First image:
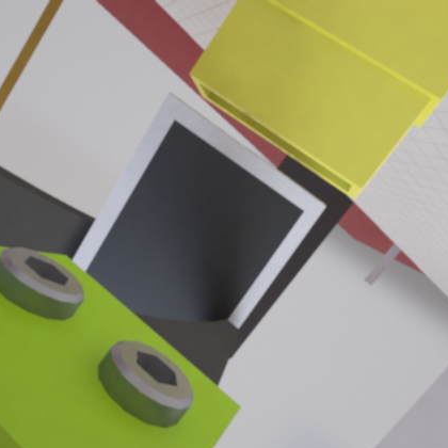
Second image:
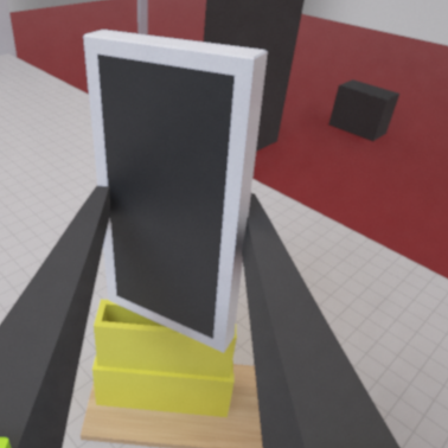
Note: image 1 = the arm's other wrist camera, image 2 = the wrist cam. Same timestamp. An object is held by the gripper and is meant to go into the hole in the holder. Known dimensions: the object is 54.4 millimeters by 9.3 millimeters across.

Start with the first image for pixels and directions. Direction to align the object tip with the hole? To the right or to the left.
Right
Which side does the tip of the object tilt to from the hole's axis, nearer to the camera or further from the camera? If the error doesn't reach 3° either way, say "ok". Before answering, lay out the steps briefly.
If it were straight, the object would be seen about 81° from end-on
It's seen about 83° from end-on
Its rear end leans 83 - 81 = 2° further from the camera, so its tip points nearer to the camera
=> ok
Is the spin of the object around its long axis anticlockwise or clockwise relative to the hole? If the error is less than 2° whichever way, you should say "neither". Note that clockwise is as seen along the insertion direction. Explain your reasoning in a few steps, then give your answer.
Across its tip, its midline runs from (170, 94) to (319, 202)
Matched to the hole, that would run from (177, 105) to (328, 201)
So it's rolled about 26° clockwise
=> Clockwise
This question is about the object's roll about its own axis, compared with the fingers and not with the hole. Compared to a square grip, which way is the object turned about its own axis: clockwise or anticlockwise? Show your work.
Across its tip, its midline runs from (170, 94) to (319, 202)
Square in the fingers, that would run from (178, 107) to (328, 201)
So it's rolled about 29° clockwise
=> Clockwise
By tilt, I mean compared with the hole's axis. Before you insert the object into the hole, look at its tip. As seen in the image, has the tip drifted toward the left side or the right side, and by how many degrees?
The left side, 3 degrees
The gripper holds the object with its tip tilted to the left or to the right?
The tip is tilted to the left.
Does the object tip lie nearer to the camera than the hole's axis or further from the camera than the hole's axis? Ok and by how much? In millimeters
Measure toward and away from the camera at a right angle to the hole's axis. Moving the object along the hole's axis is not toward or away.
6.8 mm nearer
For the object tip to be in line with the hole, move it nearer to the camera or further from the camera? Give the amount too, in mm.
6.8 mm further
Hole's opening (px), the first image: (273, 137)
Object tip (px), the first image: (249, 151)
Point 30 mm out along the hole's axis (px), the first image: (214, 219)
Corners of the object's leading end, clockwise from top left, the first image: (171, 92), (325, 204), (314, 200), (170, 96)
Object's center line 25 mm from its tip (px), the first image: (202, 224)
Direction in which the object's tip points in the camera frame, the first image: [0.55, -0.81, -0.22]
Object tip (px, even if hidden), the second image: (168, 318)
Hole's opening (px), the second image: (166, 317)
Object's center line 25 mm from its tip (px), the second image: (168, 270)
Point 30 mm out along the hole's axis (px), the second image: (168, 266)
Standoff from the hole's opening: 8.5 mm
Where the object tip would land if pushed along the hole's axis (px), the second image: (167, 331)
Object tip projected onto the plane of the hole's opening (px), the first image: (267, 126)
